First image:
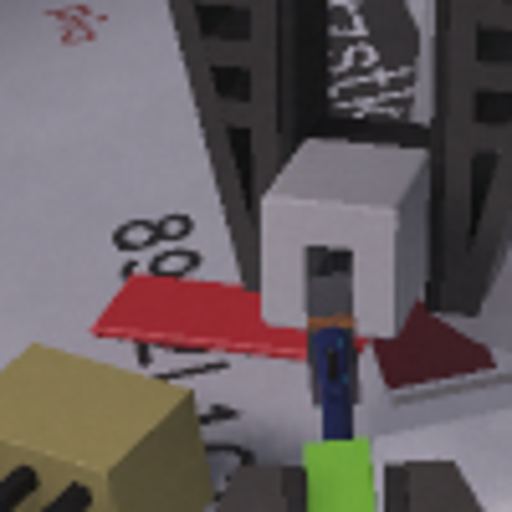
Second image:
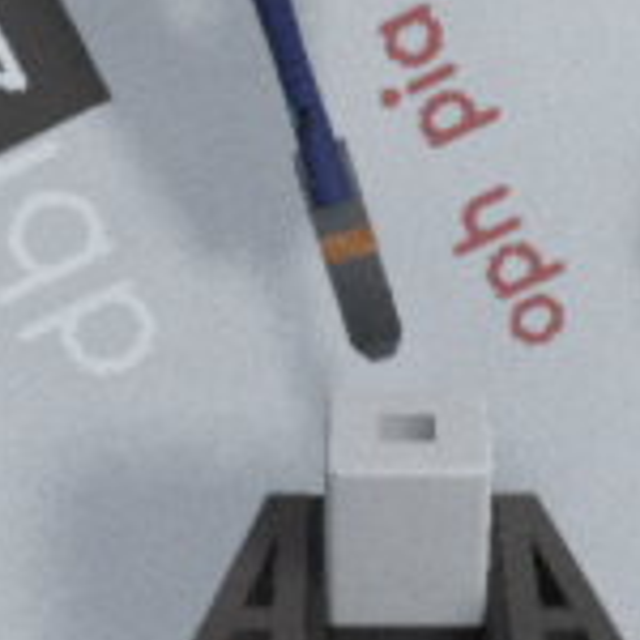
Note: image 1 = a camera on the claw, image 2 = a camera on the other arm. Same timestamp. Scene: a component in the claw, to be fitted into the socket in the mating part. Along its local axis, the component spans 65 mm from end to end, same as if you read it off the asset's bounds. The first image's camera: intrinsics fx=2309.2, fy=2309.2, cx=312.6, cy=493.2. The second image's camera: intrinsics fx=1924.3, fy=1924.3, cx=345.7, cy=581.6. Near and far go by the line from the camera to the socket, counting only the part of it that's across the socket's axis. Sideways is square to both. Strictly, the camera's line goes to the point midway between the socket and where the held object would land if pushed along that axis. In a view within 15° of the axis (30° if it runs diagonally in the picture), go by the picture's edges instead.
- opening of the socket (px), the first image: (328, 270)
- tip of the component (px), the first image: (328, 284)
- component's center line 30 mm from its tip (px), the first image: (340, 467)
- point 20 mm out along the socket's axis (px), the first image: (271, 362)
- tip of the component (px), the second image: (383, 355)
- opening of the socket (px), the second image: (406, 428)
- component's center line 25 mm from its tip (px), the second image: (290, 56)
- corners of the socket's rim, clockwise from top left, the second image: (377, 413), (434, 413), (436, 442), (378, 442)
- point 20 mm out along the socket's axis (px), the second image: (411, 205)
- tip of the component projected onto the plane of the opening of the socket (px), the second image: (381, 442)
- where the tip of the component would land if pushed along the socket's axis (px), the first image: (350, 249)

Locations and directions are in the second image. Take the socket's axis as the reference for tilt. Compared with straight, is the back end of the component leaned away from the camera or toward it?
Away from the camera

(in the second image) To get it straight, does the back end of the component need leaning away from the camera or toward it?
Toward the camera

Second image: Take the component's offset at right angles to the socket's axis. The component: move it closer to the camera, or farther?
Farther

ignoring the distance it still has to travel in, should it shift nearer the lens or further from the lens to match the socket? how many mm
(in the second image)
further from the lens, 2.5 mm

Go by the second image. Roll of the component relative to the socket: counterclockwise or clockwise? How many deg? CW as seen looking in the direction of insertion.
Hard to tell from this view: probably between 16° clockwise and 14° counterclockwise. I'd look again from closer, or from another side.

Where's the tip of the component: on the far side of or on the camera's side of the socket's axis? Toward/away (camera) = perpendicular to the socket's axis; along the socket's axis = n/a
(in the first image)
camera's side

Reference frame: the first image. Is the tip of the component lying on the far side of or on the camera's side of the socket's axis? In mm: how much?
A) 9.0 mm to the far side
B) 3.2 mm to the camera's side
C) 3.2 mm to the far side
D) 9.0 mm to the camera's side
B

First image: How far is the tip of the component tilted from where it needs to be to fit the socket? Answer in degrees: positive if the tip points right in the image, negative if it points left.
-17°

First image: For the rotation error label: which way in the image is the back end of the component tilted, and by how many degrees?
Right, 17°
